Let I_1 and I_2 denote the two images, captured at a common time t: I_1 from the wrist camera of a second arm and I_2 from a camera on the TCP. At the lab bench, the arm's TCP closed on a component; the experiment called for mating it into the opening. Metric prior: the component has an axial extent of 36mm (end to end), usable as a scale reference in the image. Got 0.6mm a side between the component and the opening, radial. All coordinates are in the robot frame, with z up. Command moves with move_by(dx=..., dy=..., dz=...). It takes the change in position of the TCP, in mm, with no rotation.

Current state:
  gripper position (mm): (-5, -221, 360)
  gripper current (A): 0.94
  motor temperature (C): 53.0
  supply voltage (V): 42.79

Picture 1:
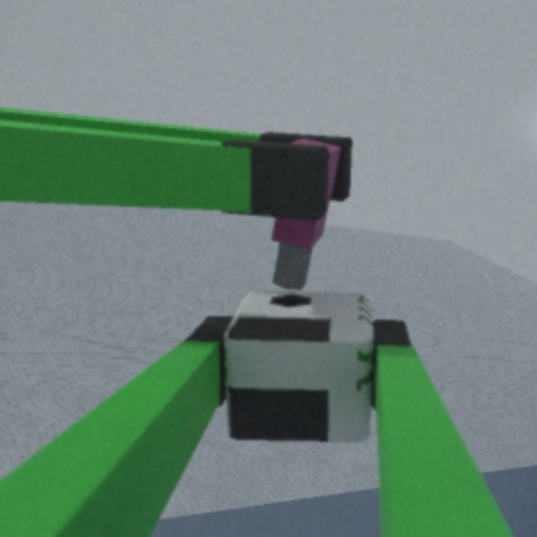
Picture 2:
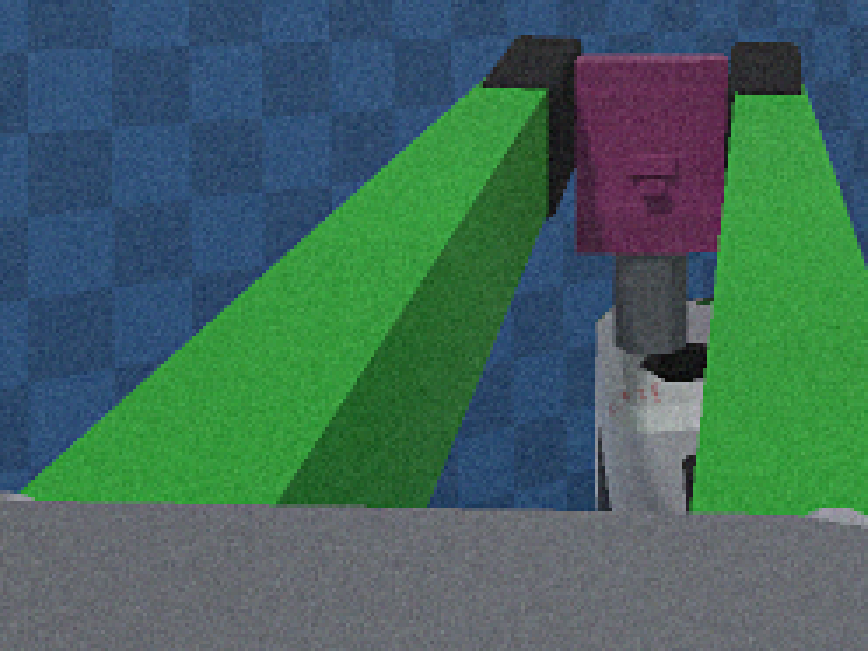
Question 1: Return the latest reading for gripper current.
0.94 A
